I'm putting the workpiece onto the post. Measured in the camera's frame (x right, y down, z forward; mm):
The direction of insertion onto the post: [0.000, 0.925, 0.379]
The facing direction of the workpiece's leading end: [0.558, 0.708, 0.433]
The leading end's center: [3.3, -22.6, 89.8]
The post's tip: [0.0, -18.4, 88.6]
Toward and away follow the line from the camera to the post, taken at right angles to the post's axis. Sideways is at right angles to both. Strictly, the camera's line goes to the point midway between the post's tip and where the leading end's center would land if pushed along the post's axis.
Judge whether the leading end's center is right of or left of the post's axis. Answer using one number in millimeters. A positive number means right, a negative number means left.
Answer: +3.2
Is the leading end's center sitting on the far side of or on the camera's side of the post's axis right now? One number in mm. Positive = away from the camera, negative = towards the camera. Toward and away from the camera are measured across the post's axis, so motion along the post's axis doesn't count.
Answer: +2.8
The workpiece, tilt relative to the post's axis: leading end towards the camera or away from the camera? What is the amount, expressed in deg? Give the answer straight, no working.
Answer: Away, 10°
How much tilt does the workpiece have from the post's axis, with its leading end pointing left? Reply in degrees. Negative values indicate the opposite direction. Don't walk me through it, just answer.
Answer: -34
